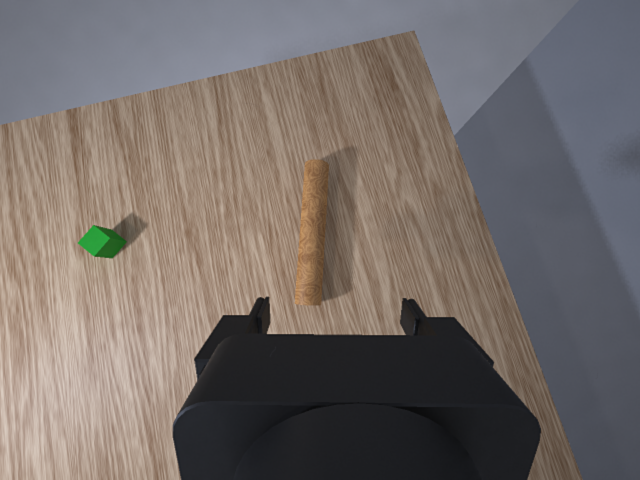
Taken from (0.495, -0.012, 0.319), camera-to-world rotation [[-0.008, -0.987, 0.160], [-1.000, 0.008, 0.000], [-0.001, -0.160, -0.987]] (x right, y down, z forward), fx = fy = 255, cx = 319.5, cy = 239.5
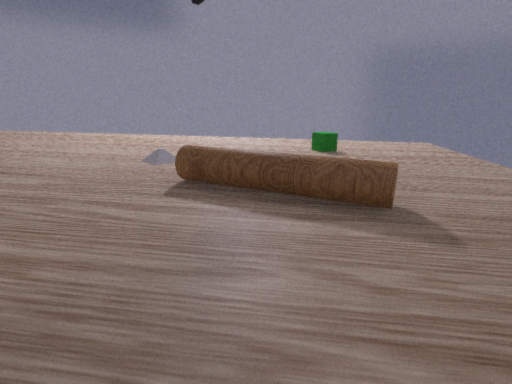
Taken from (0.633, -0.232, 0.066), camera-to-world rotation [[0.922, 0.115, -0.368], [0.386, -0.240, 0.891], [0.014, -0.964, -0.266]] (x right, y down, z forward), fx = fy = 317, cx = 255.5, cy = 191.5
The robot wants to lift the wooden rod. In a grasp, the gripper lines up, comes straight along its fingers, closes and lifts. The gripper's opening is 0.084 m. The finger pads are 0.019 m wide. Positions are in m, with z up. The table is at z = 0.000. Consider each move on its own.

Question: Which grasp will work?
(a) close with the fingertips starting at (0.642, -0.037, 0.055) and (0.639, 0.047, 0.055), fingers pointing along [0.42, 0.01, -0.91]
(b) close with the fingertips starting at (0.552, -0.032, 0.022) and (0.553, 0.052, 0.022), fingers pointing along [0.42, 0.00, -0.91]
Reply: (b)

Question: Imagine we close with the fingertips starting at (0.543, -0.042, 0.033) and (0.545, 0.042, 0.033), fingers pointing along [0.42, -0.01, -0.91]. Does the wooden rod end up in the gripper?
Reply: No.

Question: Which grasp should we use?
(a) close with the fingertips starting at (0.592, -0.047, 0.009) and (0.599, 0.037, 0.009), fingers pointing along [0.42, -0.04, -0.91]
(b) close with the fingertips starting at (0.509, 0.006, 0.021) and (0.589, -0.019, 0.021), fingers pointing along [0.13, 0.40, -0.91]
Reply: (a)

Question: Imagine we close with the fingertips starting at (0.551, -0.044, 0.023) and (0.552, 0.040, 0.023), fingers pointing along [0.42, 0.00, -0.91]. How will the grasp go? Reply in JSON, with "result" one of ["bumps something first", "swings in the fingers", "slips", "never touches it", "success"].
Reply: {"result": "success"}

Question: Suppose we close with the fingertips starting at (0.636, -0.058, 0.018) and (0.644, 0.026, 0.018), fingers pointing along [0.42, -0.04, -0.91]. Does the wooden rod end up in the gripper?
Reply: Yes.

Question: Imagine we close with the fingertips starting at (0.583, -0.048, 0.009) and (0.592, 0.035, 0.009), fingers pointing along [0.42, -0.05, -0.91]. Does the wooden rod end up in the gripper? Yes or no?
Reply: Yes

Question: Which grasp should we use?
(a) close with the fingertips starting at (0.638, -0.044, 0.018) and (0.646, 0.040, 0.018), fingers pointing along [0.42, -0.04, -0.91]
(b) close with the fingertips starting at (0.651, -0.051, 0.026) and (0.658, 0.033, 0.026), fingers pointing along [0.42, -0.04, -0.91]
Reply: (a)
